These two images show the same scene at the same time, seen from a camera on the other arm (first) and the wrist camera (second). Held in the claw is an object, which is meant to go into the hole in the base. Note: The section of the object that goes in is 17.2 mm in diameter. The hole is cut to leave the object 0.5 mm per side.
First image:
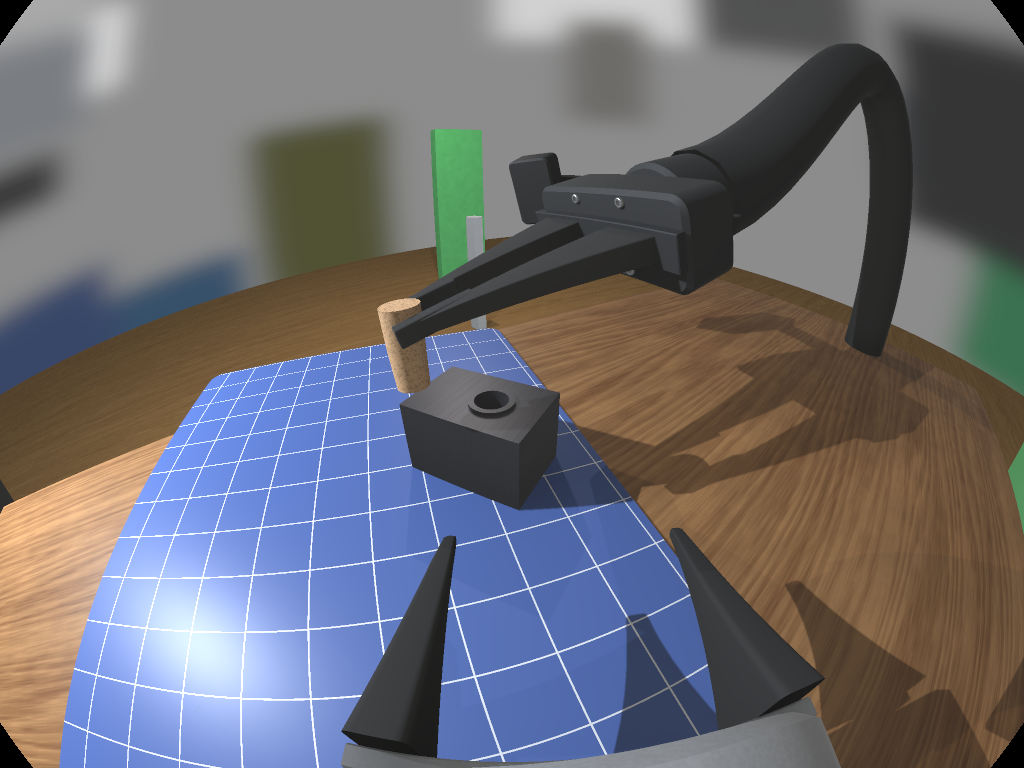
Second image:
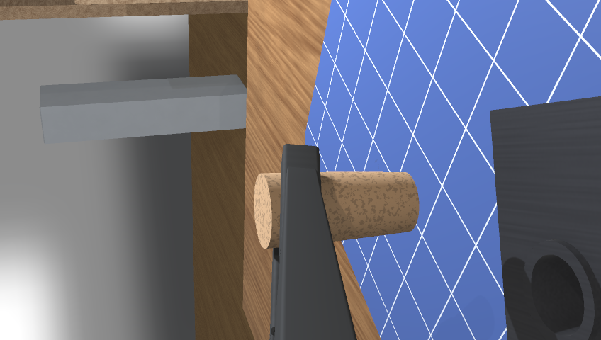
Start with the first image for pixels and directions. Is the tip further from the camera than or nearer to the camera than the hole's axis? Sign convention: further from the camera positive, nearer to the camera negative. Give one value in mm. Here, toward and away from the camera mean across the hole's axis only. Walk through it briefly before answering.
The first image: tip at (413, 384), hole at (491, 399)
The second image: tip at (405, 201), hole at (556, 295)
Let g be the gap along the axis, d the offset away from the first image's camera, and s the offset to the right in the first image
s ≈ -36.3 mm
In the first image it looks 8.3 mm out along the axis: 0.85 g + 0.52 d + 0.06 s = 8.3
In the second image it looks 30.1 mm out along the axis: 0.82 g - 0.54 d - 0.22 s = 30.1
Solving: g = 19.4 mm, d = -11.5 mm
Answer: -11.5

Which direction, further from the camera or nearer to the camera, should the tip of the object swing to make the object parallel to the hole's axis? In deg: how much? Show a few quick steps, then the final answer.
Tip at (413, 384)
30 mm back along its center line: (401, 322)
If it were straight, that would be at (404, 322)
The difference has a component of 0.6 px further from the camera
At about 0.83 px/mm, that's 0.6 / 0.83 = 0.7 mm
Its tail end leans asin(0.7 / 30) = 1° that way, so its tip points nearer to the camera
Answer: Further, 1°

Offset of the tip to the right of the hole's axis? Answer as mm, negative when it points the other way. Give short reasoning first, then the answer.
Tip at (413, 384), hole at (491, 399)
Gap along the axis ≈ 19.5 mm
Pushed straight in, it lands at (419, 420)
Its miss has a component of 73.7 px to the left
Scale that way ≈ 2.03 px/mm
Offset = 73.7 / 2.03 = 36.3 mm
Answer: -36.3

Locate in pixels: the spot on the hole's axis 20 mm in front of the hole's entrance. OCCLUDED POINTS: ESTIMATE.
(489, 364)

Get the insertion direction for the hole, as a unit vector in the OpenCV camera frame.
[0.01, 0.87, 0.49]

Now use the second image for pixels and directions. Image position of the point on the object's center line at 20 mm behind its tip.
(332, 206)

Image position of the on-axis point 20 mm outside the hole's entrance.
(477, 308)

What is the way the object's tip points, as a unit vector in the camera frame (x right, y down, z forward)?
[0.96, -0.04, 0.29]

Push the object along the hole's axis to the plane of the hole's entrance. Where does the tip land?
(472, 193)
